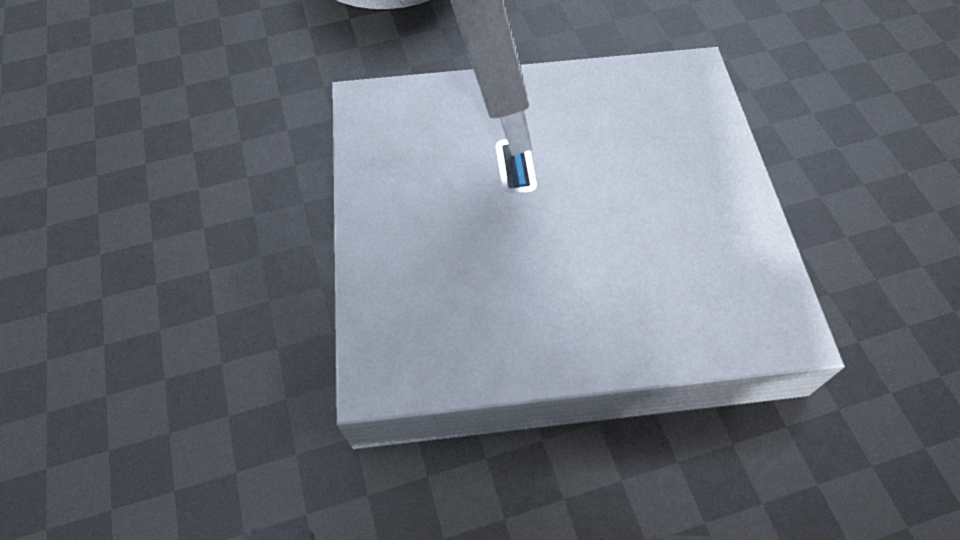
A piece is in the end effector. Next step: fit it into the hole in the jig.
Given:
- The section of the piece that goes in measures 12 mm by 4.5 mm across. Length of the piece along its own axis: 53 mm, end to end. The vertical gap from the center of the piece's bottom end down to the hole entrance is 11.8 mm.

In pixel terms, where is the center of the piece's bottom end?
(518, 134)
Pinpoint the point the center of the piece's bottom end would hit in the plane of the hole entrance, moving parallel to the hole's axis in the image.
(516, 169)
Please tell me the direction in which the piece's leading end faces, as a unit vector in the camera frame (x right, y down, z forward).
[0.26, 0.58, 0.77]
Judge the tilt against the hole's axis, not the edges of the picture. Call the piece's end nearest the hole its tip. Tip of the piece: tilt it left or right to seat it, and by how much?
Left by 15°
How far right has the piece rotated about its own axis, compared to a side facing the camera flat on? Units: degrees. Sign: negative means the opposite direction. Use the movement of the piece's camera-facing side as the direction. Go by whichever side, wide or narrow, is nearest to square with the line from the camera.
-4
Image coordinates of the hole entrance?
(515, 165)
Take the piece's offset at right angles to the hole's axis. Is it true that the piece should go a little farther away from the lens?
Yes
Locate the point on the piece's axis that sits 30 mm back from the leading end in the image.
(482, 10)
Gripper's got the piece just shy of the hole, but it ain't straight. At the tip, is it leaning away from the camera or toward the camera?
Toward
